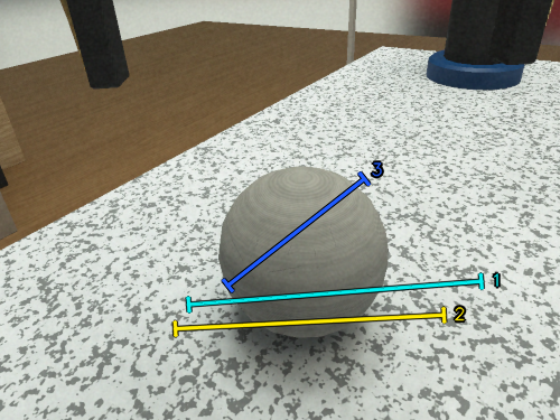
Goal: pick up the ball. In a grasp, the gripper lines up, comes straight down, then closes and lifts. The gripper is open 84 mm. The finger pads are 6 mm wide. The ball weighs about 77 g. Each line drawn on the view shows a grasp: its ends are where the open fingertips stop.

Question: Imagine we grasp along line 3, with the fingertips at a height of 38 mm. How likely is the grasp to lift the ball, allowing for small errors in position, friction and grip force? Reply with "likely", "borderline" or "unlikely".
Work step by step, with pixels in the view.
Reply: Open fingertips: (227, 285) and (364, 178)
Way in: clear.
The fingers overlap it by 24 mm from their tips.
Width at the pads: 60 mm
Once gripped, the pads press on it about 10° from head-on.
Weight: about 77 g
Center of mass: (301, 249), 2 mm horizontally from the middle of where it's gripped
The pads can hold that.
Answer: likely
